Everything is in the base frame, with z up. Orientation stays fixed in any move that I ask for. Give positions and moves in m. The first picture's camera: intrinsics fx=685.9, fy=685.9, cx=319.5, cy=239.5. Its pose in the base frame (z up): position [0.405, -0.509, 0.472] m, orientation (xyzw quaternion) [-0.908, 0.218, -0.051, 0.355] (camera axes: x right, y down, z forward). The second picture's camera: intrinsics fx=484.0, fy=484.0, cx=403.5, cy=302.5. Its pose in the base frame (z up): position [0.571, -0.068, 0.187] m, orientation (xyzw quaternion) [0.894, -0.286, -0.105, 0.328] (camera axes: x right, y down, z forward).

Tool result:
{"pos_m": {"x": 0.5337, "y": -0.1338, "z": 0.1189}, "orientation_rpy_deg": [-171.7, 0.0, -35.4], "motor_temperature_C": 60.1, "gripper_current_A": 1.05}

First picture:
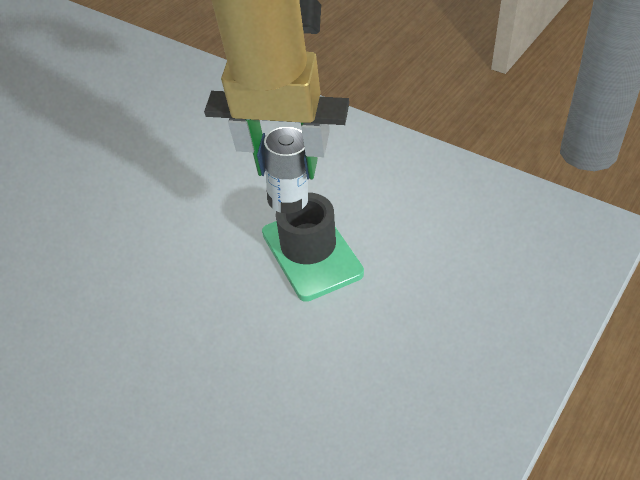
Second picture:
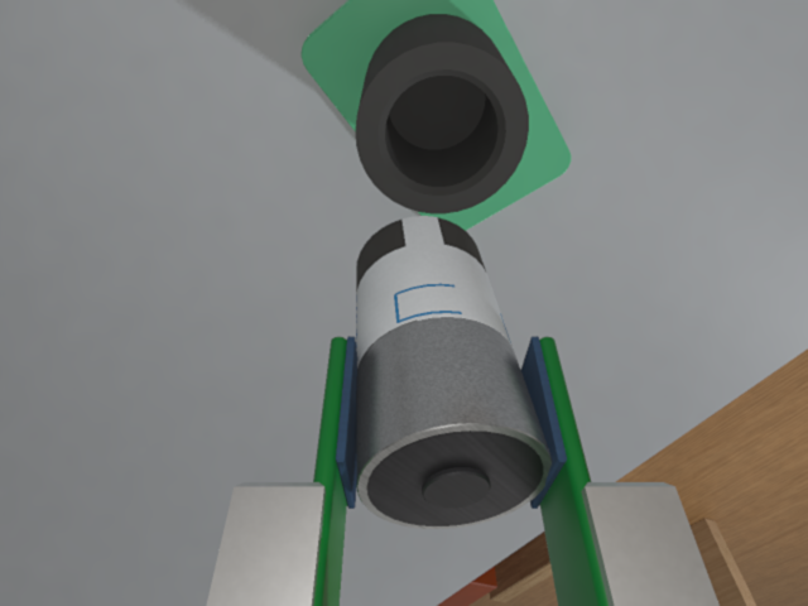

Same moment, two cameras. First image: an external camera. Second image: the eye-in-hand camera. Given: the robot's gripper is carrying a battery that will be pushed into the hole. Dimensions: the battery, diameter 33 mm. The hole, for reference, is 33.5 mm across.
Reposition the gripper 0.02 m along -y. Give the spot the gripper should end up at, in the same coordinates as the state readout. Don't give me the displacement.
{"x": 0.5337, "y": -0.1538, "z": 0.1189}
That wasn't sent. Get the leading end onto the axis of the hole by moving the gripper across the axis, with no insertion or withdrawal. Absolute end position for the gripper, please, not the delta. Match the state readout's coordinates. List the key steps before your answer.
Now at {"x": 0.5337, "y": -0.1338, "z": 0.1189}
Move by {"x": 0.0181, "y": 0.0129, "z": 0.0000}
x: 0.5337 + 0.0181 = 0.5518
y: -0.1338 + 0.0129 = -0.1209
z: 0.1189 + 0.0000 = 0.1189
=> {"x": 0.5518, "y": -0.1209, "z": 0.1189}
